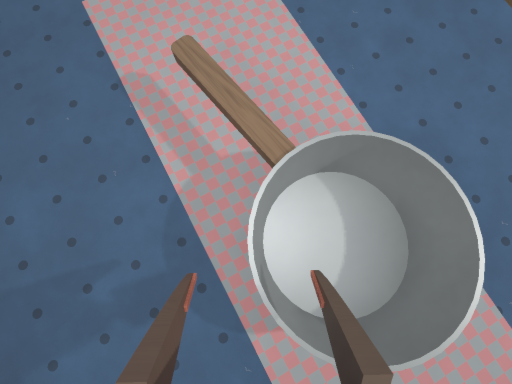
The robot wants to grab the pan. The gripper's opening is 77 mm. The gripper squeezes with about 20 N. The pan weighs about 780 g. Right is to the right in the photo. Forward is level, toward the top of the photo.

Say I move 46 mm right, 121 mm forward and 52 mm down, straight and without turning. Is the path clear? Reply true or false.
false
